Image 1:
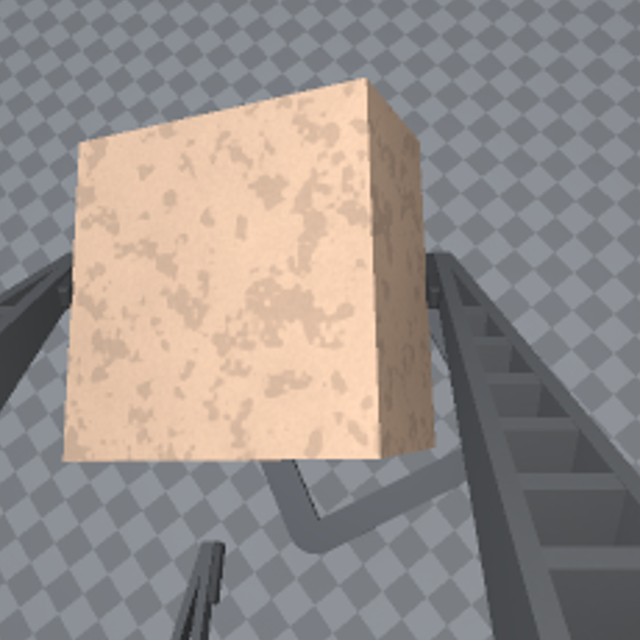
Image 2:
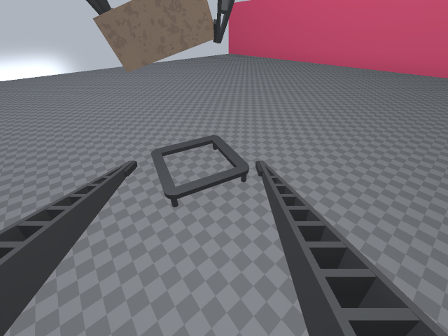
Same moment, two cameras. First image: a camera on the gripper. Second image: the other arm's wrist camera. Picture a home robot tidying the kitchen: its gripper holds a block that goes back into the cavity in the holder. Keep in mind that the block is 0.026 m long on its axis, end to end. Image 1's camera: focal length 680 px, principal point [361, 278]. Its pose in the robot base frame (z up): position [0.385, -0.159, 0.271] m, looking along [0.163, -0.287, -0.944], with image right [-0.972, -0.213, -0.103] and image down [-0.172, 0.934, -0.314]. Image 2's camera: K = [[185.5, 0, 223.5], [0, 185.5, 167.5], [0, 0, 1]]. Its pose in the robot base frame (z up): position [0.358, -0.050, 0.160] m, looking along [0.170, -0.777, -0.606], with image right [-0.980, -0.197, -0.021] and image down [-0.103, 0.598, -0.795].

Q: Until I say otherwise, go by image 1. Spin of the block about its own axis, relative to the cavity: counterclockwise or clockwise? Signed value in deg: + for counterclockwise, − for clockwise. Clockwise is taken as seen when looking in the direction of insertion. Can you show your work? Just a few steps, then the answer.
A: Across its lower end, its midline runs from [287, 165] to [290, 449]
Matched to the cavity, that would run from [236, 187] to [349, 433]
So it's rolled about 25° clockwise
Answer: -25
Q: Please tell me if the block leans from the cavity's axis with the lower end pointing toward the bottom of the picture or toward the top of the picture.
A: up
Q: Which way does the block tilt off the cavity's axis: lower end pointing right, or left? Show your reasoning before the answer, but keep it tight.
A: Lower end at [288, 301]
20 mm back along its center line: [230, 284]
If it were straight, that would be at [263, 266]
The difference has a component of 33.9 px left
At about 6.08 px/mm, that's 33.9 / 6.08 = 5.6 mm
Its tail end leans asin(5.6 / 20) = 16° that way, so its lower end points right
Answer: right
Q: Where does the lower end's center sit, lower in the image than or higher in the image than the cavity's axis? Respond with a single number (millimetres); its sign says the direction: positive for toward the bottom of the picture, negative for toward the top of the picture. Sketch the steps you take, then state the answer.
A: Lower end at [288, 301], cavity at [362, 393]
Gap along the axis ≈ 89.9 mm
Pushed straight in, it lands at [347, 382]
Its miss has a component of 11.3 px toward the top of the picture
Scale that way ≈ 3.2 px/mm
Offset = 11.3 / 3.2 = 3.5 mm
Answer: -3.5
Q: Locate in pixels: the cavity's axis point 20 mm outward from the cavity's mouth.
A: [355, 382]
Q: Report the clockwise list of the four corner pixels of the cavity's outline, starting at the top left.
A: [247, 354], [402, 278], [485, 435], [318, 520]
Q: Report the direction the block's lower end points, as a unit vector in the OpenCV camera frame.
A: [0.38, 0.17, 0.91]
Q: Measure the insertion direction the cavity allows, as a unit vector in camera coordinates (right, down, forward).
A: [0.10, 0.31, 0.94]
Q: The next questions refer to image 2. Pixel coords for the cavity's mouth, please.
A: [196, 159]
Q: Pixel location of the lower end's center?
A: [175, 45]
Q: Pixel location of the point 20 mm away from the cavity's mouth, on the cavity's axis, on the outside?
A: [194, 140]
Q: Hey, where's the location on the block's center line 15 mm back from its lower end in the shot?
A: [164, 18]
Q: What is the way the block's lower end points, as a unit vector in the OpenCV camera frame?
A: [0.30, 0.67, 0.68]
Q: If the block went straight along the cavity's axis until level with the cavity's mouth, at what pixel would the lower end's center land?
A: [192, 157]
